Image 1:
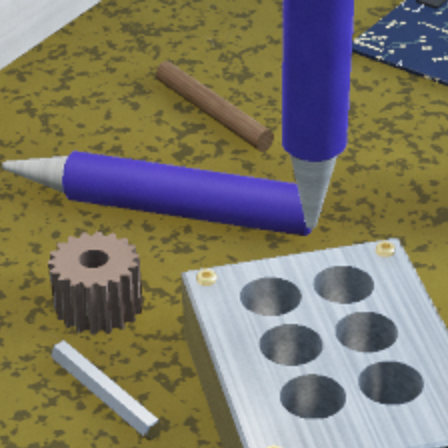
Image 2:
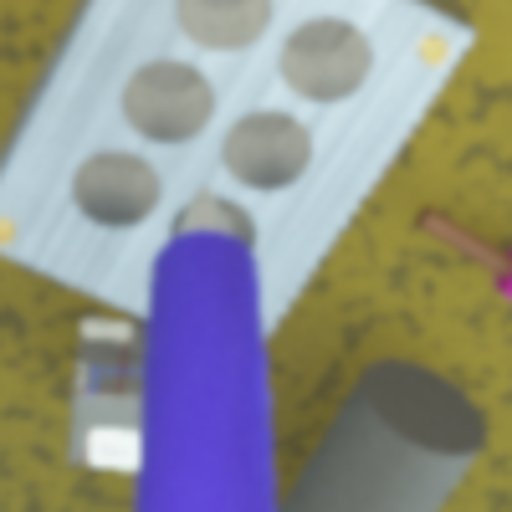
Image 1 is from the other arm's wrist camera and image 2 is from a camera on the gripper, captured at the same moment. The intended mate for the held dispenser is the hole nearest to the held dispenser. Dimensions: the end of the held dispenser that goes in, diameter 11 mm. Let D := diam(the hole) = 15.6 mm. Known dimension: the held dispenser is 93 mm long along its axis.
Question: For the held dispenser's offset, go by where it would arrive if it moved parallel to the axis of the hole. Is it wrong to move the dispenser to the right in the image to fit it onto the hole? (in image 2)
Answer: Yes
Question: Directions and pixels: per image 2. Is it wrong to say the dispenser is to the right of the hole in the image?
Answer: No
